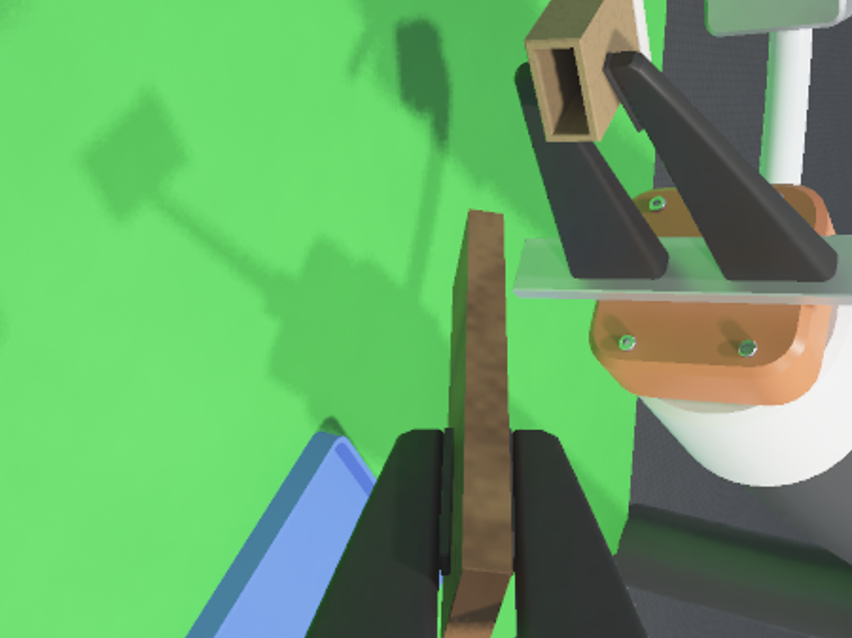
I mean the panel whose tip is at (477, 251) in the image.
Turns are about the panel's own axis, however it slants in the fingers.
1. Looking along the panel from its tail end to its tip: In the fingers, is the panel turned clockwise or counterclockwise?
Clockwise
